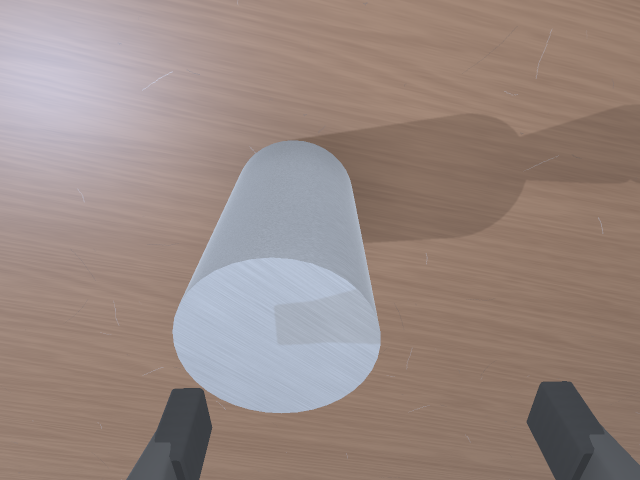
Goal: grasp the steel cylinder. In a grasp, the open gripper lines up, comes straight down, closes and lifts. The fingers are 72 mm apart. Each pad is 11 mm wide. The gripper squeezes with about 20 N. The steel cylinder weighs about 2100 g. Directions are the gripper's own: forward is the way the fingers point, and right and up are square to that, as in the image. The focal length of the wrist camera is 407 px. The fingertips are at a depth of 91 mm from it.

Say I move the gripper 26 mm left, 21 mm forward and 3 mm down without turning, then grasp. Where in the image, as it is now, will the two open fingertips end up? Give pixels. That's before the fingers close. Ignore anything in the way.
(133, 352) and (398, 347)

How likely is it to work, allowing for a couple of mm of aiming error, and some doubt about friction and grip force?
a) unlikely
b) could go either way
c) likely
a

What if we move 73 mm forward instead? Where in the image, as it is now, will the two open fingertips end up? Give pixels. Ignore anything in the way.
(253, 244) and (443, 240)
